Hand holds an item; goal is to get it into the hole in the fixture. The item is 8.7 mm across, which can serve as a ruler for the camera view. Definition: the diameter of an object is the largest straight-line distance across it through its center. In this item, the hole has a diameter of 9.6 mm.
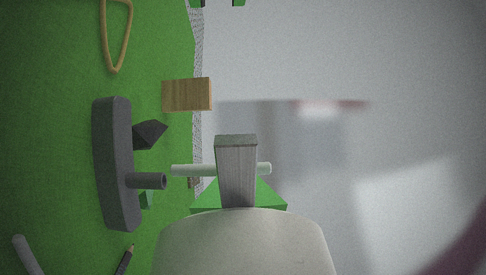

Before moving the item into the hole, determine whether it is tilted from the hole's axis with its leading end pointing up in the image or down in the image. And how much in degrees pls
1.1° up
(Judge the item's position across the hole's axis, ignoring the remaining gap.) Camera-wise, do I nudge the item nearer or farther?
farther
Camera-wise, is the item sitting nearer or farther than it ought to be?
nearer
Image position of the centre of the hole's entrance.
(164, 181)
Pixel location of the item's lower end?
(170, 170)
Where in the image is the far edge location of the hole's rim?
(166, 180)
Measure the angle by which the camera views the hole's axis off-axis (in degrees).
69.4
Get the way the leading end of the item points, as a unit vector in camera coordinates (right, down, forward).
[-1.00, 0.03, -0.05]
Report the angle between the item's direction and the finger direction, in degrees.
90.0
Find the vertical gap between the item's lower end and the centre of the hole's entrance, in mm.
8
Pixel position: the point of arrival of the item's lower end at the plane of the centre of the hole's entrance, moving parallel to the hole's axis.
(160, 170)
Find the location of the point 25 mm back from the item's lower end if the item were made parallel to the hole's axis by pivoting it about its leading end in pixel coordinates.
(205, 169)
